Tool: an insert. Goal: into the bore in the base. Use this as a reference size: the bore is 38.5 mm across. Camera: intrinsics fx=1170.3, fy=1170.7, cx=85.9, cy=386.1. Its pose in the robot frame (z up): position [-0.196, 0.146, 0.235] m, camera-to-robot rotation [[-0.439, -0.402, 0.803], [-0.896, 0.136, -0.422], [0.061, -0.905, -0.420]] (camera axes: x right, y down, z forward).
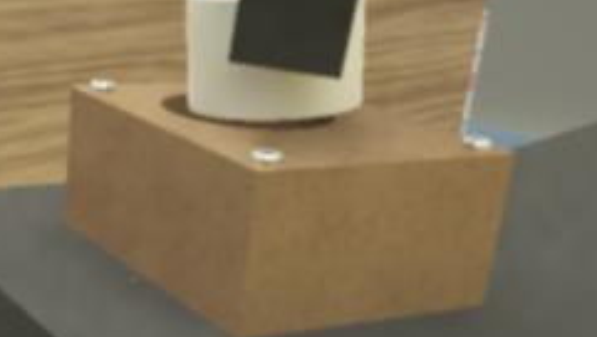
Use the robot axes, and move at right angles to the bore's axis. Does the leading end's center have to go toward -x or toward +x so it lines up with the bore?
+x
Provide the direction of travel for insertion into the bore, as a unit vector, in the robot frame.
[0.00, 0.00, -1.00]
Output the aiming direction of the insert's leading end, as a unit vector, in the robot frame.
[-0.07, -0.09, -0.99]
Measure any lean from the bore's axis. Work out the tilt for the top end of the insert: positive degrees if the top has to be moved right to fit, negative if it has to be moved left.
+7°
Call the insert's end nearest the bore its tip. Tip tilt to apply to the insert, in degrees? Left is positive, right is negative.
+7°
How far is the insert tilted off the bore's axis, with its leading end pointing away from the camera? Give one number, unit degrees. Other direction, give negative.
0
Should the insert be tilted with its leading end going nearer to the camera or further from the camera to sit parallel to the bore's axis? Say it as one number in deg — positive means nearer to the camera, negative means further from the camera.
0
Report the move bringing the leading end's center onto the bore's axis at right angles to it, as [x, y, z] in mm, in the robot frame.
[7.2, 1.9, 0.0]
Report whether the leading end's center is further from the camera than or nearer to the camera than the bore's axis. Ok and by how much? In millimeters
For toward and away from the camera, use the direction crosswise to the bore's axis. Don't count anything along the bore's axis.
Hard to tell from this view: somewhere between 15.0 mm nearer and 3.0 mm nearer. A closer look or another angle would help.
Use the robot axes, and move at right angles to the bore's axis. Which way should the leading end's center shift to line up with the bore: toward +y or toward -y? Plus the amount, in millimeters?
1.9 mm +y
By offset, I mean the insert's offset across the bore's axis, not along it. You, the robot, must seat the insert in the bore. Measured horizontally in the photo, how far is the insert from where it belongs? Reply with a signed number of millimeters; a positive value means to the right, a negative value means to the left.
+5.7 mm
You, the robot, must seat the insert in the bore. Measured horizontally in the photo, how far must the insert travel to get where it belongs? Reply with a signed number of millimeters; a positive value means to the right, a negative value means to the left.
-5.7 mm
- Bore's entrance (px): [246, 109]
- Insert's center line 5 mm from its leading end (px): [274, 79]
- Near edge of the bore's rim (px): [243, 127]
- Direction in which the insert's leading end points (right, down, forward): [0.06, 0.92, 0.40]
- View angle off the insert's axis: 80°
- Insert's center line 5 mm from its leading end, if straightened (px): [277, 79]
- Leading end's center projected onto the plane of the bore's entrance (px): [272, 116]
